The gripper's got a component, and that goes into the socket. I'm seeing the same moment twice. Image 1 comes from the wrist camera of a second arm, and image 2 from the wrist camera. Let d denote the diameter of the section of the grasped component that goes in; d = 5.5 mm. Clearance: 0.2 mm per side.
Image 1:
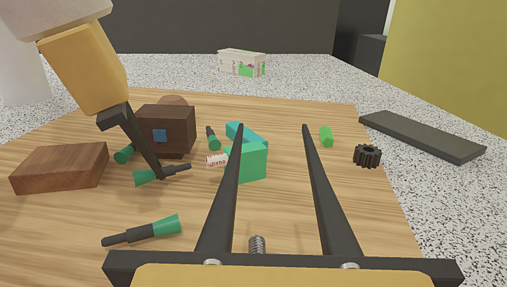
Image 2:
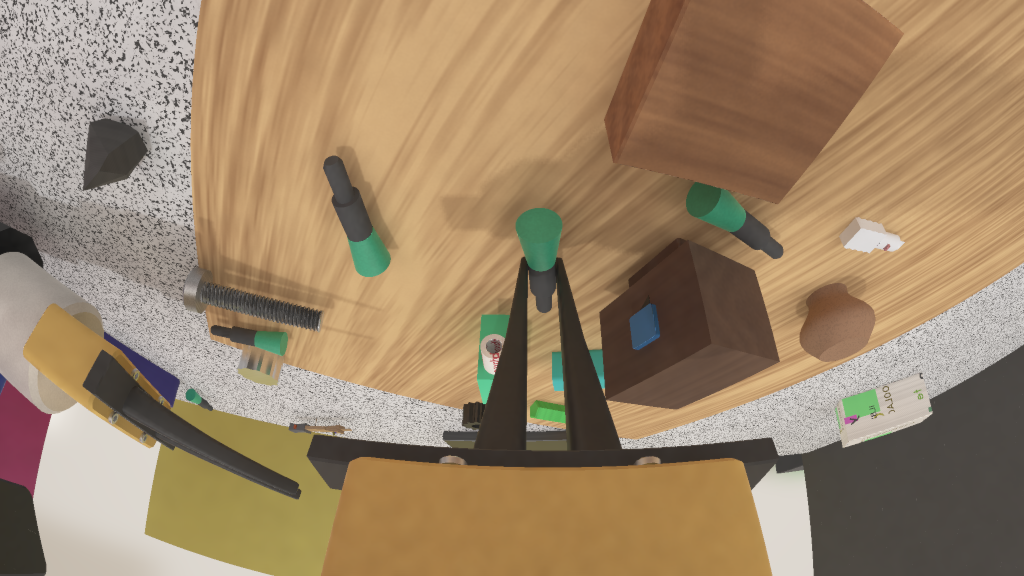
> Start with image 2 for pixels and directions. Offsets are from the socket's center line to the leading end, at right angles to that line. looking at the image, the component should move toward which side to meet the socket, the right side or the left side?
the left side
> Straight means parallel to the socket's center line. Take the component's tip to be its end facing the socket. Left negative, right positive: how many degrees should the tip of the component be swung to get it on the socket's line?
-5°
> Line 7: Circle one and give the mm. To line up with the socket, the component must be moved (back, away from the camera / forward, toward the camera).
Forward, toward the camera, 10.4 mm
